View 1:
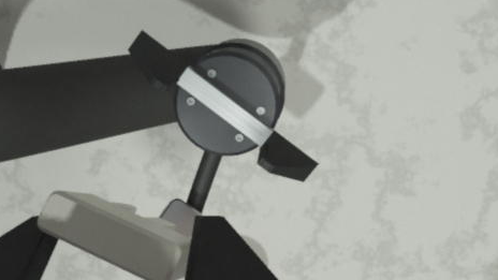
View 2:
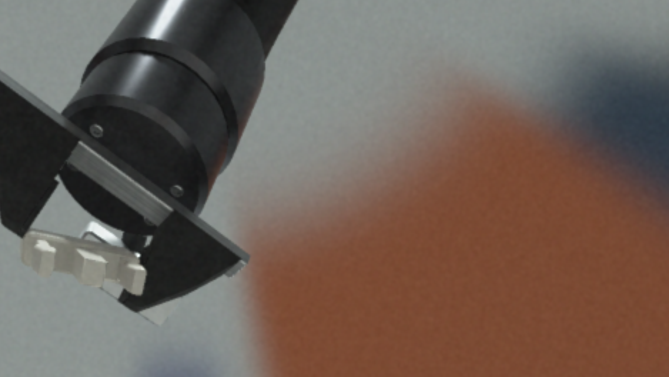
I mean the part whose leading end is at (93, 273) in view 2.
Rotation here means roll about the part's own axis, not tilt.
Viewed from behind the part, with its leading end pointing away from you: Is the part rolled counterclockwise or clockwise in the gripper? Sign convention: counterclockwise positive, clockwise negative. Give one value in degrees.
-22

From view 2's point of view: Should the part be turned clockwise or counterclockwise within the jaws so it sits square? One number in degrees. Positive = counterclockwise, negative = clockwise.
-22
